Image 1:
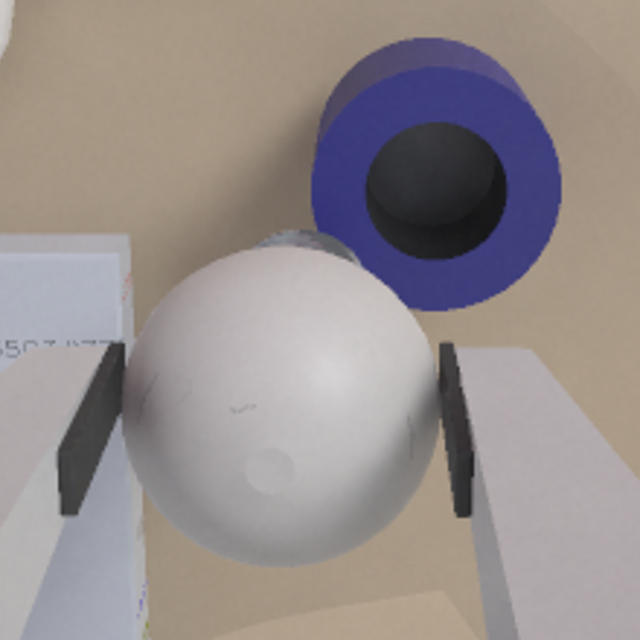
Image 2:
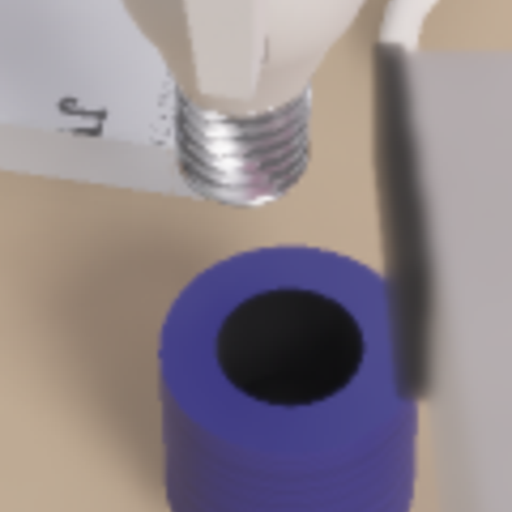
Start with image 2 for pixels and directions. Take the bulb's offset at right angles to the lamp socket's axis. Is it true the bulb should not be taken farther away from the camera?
Yes
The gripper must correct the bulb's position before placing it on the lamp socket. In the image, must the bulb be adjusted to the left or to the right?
To the right
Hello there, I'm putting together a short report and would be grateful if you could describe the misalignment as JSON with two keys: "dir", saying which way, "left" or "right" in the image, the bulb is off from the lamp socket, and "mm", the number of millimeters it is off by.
{"dir": "left", "mm": 5}
